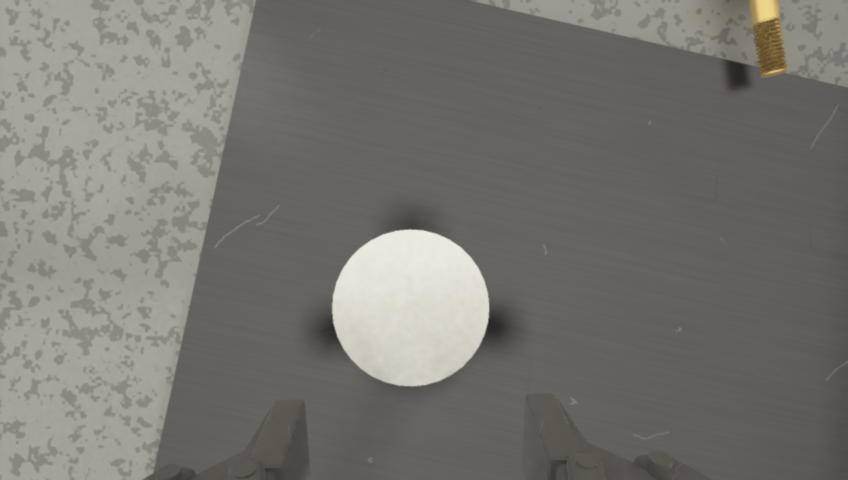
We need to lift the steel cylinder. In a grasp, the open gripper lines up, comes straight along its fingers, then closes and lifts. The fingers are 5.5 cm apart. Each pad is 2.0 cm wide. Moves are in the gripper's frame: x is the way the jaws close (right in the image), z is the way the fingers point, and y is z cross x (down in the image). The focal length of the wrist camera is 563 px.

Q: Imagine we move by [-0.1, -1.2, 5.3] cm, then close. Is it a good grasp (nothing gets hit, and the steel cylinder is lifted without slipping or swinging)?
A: Yes

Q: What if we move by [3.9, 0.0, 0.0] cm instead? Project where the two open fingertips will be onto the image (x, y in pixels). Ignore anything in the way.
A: [459, 434] and [671, 429]

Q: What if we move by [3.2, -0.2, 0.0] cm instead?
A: [431, 430] and [645, 424]

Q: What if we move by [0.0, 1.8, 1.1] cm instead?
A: [319, 470] and [513, 465]

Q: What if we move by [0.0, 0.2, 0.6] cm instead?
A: [312, 430] and [518, 425]

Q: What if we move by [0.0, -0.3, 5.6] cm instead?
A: [335, 333] and [492, 329]
